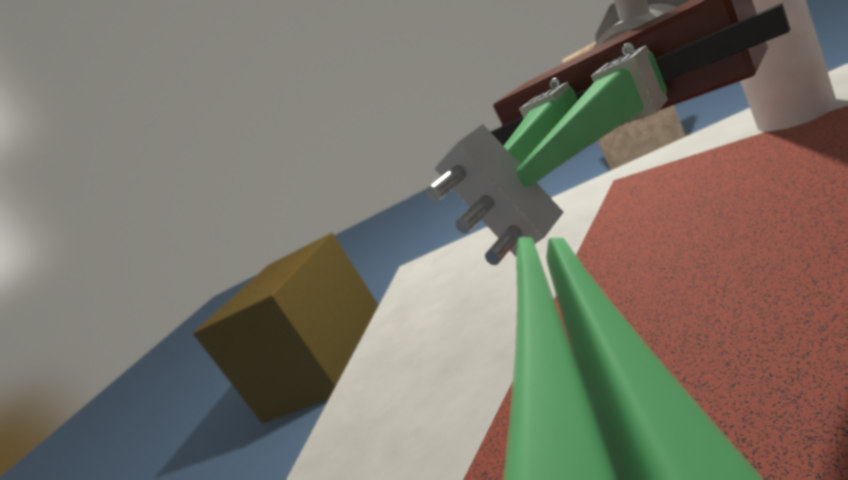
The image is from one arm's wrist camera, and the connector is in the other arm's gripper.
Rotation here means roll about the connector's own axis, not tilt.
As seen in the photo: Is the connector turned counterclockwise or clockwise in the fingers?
Counterclockwise

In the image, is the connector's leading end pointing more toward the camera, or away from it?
Toward

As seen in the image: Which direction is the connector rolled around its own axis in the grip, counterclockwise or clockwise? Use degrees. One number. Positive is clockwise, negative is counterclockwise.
-19
